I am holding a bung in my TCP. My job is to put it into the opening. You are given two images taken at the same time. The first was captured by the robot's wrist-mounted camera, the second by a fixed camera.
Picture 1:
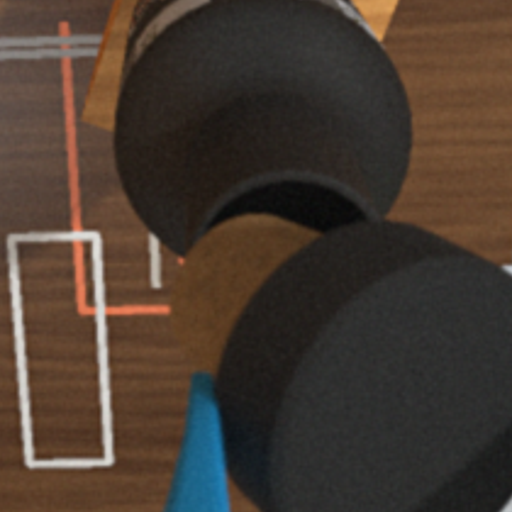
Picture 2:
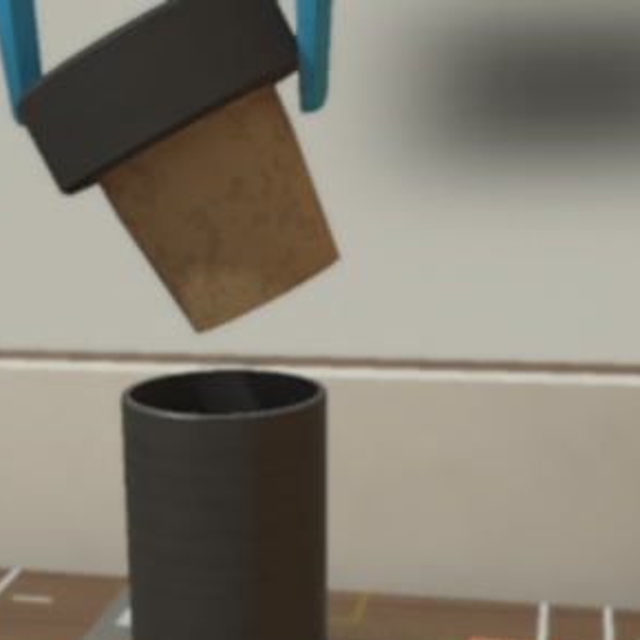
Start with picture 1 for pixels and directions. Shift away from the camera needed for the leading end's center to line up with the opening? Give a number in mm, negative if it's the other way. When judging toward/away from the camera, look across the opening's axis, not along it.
+4.5
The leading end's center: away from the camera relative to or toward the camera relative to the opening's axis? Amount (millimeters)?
toward, 4.5 mm
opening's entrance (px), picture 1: (289, 268)
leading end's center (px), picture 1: (244, 294)
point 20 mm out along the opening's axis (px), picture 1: (301, 327)
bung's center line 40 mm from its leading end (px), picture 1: (416, 419)
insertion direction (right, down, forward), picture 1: [0.02, -0.31, 0.95]
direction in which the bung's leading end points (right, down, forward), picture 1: [-0.43, -0.24, 0.87]
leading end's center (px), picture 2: (267, 295)
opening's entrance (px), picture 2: (223, 390)
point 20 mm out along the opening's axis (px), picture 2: (221, 262)
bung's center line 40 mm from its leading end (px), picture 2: (141, 47)
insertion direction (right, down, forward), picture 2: [0.04, 0.95, 0.32]
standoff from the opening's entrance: 15.7 mm
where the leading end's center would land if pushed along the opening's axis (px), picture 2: (268, 397)
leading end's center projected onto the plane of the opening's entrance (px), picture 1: (238, 249)
